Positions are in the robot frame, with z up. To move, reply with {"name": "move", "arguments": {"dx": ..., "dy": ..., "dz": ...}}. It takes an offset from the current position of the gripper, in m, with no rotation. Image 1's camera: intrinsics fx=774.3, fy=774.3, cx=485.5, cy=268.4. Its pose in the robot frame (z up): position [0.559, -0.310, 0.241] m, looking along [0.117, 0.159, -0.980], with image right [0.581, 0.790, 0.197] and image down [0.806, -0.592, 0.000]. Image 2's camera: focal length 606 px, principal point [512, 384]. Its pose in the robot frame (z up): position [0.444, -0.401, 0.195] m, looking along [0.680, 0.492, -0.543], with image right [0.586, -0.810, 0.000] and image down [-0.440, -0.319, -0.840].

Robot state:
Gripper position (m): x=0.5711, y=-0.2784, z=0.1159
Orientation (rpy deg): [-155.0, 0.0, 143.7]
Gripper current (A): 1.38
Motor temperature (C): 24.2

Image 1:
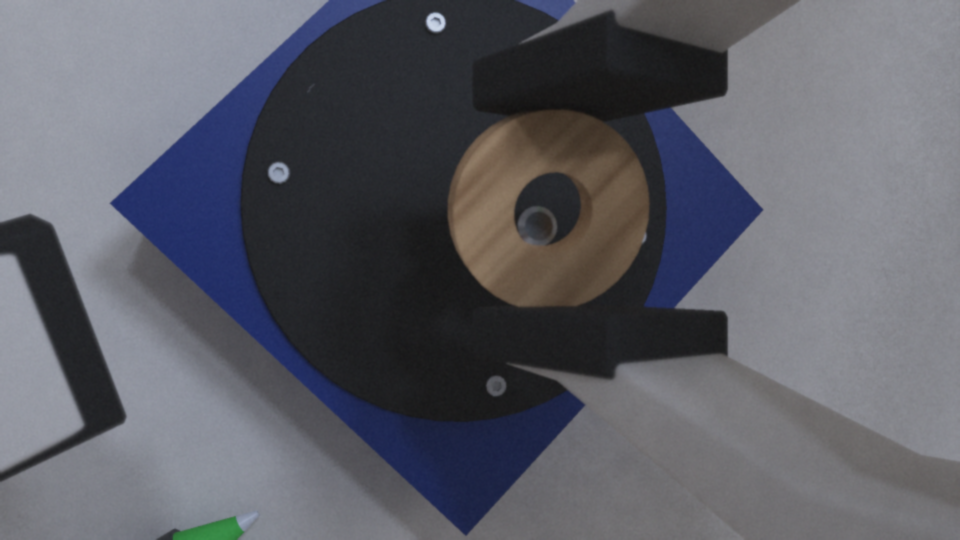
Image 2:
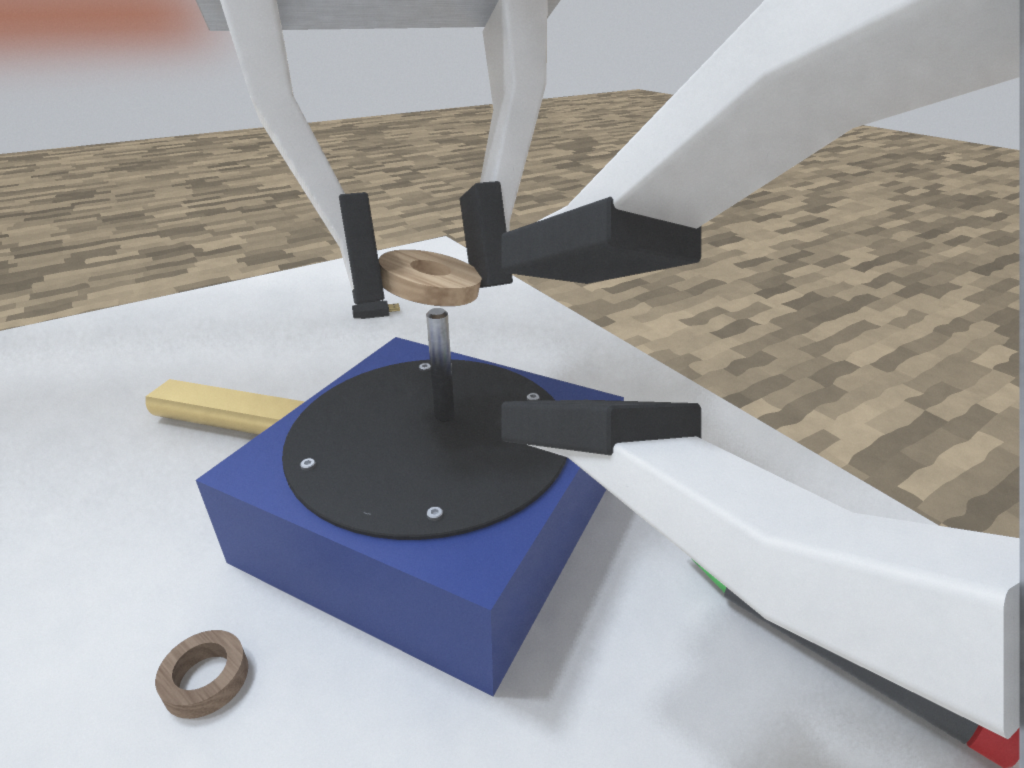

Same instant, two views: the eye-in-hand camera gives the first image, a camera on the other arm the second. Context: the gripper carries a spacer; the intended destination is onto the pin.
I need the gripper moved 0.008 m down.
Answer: {"name": "move", "arguments": {"dx": 0.0000, "dy": 0.0000, "dz": -0.0080}}
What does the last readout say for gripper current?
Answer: 1.38 A
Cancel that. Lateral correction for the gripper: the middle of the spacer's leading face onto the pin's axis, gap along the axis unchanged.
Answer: {"name": "move", "arguments": {"dx": 0.0032, "dy": 0.0001, "dz": 0.0000}}
